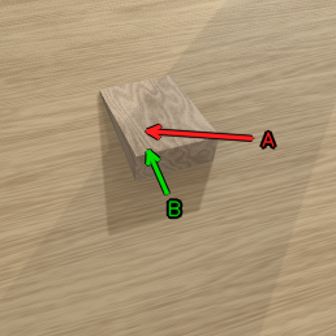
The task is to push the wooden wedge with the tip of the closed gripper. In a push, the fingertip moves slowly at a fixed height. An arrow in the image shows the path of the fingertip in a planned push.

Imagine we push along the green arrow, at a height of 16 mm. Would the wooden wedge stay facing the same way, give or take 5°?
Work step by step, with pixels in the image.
The push goes from (166, 192) to (148, 151).
In the image, it goes mostly up.
The center of mass is at (159, 128). Projected to the push's height, it's at (160, 121).
The push's line passes left of the center of mass.
Pushing up, left of the center of mass, turns it clockwise.
Answer: No
